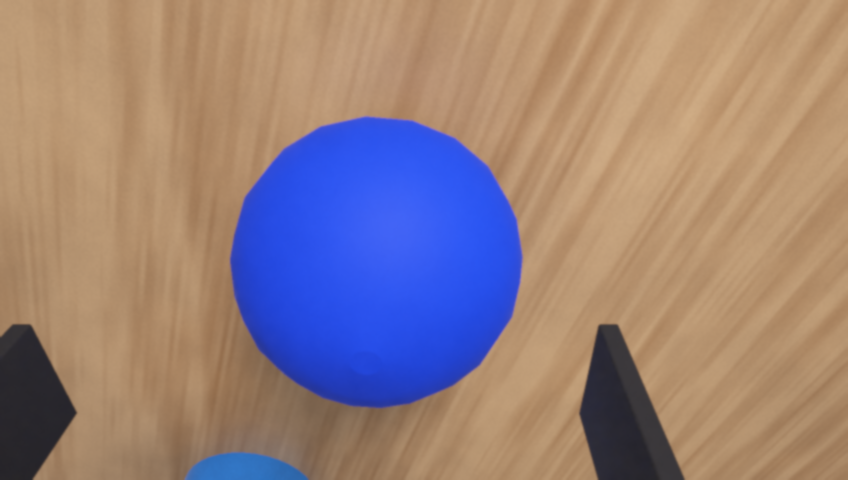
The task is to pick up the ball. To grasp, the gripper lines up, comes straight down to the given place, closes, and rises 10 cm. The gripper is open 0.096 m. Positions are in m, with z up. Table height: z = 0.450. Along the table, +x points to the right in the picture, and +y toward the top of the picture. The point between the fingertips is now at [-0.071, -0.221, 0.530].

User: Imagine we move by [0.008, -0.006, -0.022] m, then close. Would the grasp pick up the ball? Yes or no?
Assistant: No

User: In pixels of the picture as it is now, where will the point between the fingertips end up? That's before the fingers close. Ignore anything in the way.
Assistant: [375, 316]

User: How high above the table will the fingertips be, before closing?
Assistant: 0.058 m

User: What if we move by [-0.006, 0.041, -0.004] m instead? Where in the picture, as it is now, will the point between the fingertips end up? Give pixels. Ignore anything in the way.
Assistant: [252, 153]
